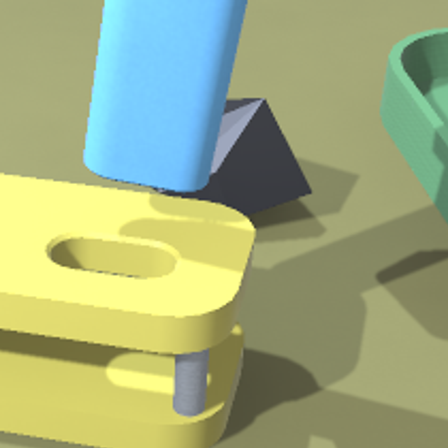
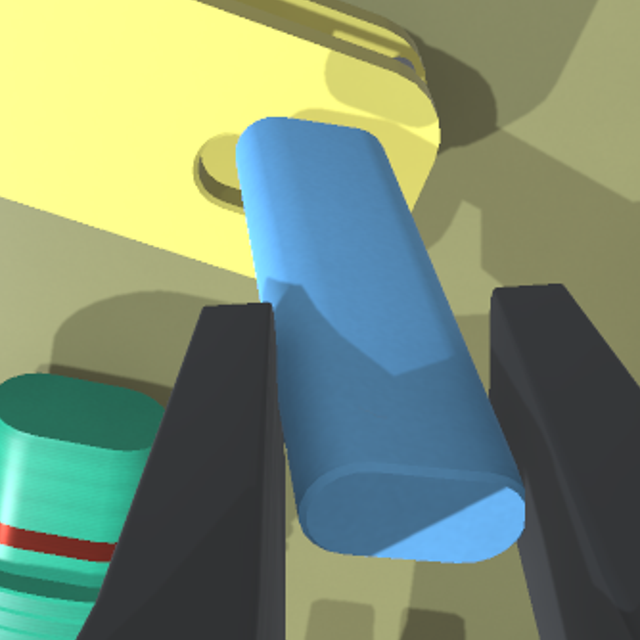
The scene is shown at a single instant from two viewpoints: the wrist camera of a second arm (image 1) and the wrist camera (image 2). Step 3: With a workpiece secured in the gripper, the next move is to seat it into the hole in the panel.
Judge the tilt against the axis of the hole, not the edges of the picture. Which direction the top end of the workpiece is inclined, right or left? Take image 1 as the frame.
It is inclined to the right.
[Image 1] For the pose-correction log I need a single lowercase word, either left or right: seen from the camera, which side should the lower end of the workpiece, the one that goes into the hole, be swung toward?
right
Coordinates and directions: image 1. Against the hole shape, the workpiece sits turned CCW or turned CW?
CCW
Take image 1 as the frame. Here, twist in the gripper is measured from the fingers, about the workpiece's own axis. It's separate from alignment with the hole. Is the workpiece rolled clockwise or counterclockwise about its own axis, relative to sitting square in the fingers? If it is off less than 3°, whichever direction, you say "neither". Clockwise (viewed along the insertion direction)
Clockwise
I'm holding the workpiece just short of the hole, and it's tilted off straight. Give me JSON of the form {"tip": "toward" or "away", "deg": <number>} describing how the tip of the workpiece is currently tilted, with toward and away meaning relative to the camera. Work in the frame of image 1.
{"tip": "away", "deg": 2}
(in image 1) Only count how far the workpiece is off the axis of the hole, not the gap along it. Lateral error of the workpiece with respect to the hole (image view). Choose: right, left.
Right
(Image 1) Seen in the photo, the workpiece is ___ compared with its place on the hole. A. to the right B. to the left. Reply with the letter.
A
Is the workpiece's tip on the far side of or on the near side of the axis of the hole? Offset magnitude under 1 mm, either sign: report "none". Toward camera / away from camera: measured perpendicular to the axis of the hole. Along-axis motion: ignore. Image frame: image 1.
Far side
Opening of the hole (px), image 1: (113, 254)
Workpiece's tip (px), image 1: (145, 171)
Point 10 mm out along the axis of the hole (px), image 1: (114, 194)
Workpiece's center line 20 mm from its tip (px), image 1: (168, 44)
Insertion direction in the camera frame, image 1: [-0.03, 0.74, 0.67]
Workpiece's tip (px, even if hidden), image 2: (310, 156)
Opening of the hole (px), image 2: (267, 182)
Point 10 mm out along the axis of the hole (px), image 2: (265, 213)
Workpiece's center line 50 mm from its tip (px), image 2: (381, 394)
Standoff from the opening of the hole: 9.5 mm
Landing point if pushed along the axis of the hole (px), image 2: (310, 129)
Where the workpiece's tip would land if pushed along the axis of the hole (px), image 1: (144, 227)
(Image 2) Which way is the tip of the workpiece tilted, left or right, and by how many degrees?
Left, 7 degrees
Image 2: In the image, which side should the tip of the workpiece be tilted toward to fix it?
Right
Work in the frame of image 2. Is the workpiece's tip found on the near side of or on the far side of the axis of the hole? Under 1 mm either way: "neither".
Near side
